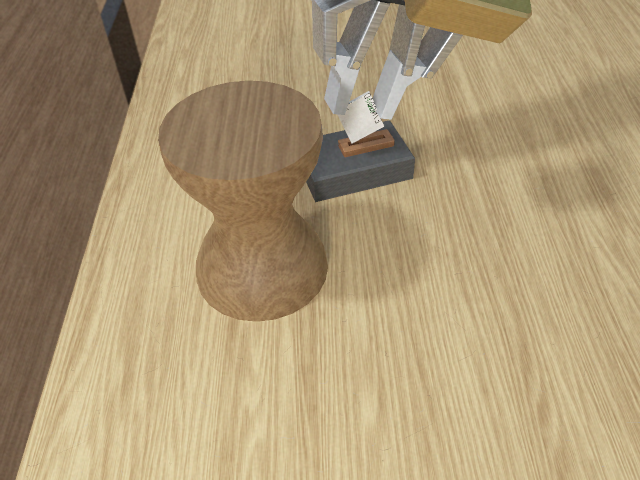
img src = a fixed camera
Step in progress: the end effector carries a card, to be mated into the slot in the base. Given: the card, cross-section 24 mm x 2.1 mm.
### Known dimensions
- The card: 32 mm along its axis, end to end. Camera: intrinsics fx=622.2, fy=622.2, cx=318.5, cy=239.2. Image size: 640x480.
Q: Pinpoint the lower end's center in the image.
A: (367, 134)
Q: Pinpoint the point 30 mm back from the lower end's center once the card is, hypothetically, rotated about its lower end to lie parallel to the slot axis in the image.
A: (368, 95)
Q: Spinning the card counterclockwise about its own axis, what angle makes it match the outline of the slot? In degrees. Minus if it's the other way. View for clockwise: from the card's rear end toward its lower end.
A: 1
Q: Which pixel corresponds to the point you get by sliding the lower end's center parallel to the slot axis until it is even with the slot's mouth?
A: (367, 141)
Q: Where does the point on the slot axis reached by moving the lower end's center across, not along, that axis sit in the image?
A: (366, 132)
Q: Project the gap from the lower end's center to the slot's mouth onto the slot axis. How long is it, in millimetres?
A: 6 mm
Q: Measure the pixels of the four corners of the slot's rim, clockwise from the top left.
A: (347, 142), (383, 134), (385, 137), (349, 145)
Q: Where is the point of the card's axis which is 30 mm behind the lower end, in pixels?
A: (353, 103)
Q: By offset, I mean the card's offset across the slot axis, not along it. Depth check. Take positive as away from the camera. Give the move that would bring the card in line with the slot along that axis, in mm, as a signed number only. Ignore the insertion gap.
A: +2
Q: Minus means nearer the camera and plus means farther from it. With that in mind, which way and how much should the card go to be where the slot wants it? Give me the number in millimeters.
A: +2 mm
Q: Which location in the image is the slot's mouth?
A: (366, 140)
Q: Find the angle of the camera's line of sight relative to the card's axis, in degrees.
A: 45°
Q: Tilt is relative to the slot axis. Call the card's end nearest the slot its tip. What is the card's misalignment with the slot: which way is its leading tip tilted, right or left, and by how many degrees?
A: Right, 18 degrees
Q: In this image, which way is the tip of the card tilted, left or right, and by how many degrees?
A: Right, 18 degrees
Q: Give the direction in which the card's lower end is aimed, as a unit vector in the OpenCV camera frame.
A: [0.36, 0.52, 0.78]
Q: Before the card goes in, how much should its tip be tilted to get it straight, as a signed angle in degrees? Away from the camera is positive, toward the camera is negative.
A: -11°
